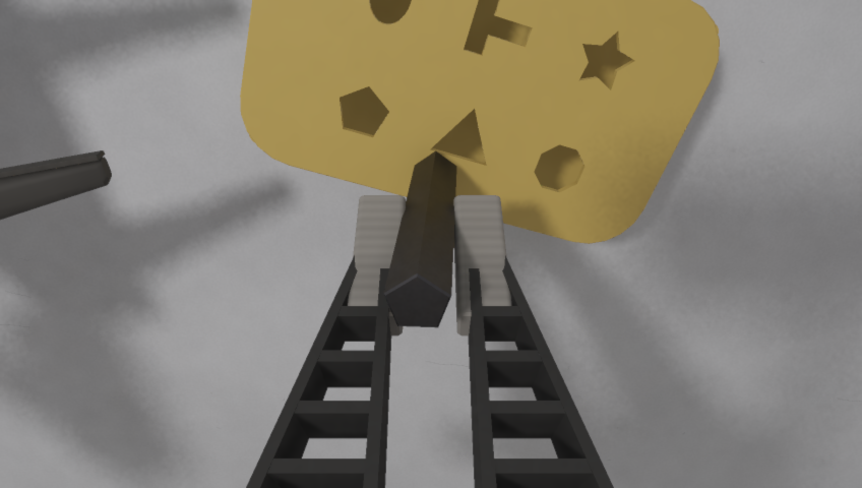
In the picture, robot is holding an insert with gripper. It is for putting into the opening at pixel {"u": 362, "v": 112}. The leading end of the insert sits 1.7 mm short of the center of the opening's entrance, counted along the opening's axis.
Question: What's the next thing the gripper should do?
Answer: Swing the insert's tail end 3 deg right, pivoting on its tip. Twist it 16 deg clockwise, as seen from its tail end. Move the insert 20.9 mm left and 11.4 mm to the near side. Then push it straight in.
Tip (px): (435, 171)
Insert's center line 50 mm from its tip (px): (422, 271)
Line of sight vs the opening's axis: 15 deg
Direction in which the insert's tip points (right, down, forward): [0.06, -0.47, 0.88]
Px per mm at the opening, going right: 4.0
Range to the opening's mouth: 14.0 cm
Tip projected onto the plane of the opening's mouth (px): (435, 169)
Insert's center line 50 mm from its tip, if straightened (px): (438, 267)
